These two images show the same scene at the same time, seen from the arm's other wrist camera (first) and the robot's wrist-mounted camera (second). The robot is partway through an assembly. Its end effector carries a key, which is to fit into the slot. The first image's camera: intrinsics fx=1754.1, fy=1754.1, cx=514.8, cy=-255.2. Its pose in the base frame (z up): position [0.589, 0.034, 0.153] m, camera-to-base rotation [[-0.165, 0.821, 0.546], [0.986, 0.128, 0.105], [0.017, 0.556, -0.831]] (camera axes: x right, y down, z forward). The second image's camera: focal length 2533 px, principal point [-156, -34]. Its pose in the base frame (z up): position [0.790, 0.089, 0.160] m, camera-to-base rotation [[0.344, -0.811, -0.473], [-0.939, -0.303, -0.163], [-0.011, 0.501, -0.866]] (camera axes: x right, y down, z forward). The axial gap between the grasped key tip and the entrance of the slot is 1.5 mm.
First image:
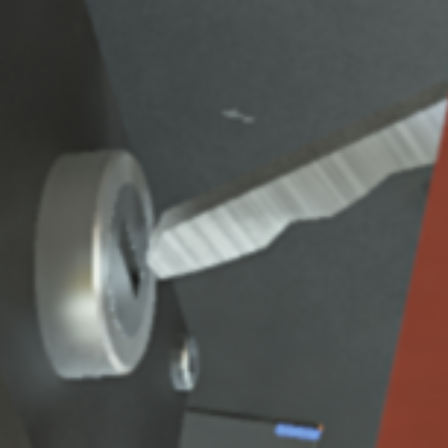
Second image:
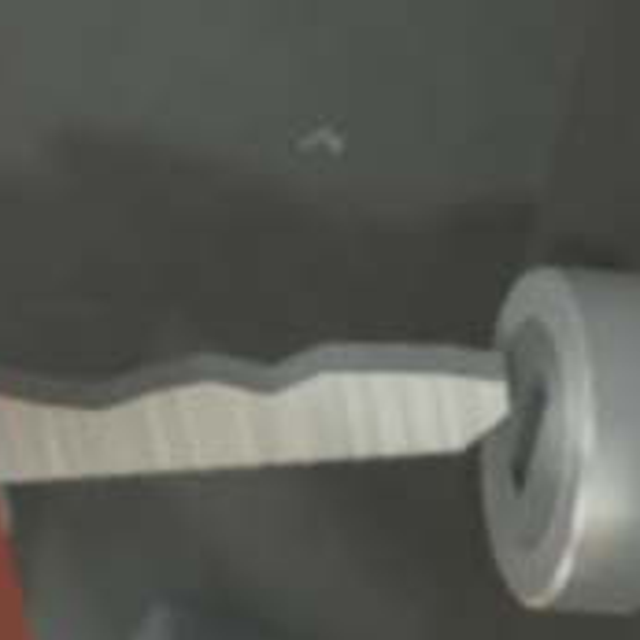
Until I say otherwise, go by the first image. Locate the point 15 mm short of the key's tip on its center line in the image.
[304, 190]

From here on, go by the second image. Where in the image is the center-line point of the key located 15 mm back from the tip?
[237, 403]

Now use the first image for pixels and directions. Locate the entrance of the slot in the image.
[129, 259]

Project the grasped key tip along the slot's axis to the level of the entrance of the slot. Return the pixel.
[137, 261]

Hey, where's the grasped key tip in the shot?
[154, 260]

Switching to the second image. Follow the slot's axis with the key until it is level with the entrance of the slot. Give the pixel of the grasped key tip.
[532, 385]

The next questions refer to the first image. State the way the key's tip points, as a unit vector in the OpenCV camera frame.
[-0.90, 0.44, 0.09]

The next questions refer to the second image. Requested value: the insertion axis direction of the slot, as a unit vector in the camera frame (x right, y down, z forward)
[1.00, 0.08, 0.03]

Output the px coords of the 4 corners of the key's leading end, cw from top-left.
[501, 353], [506, 382], [508, 412], [504, 383]

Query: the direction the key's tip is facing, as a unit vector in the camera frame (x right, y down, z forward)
[0.96, -0.12, -0.26]

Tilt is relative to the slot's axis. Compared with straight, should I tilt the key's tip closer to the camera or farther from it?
Farther from the camera.

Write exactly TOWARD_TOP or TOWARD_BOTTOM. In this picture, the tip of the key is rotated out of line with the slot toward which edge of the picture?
TOWARD_TOP

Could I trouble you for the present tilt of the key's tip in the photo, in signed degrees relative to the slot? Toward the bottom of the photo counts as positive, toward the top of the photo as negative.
-8.8°

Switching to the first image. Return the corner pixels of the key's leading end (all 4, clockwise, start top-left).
[148, 242], [161, 257], [160, 278], [148, 263]

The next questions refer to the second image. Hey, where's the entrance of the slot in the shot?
[529, 433]

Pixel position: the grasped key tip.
[505, 383]

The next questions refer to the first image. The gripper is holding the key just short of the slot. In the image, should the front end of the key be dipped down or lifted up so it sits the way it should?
up
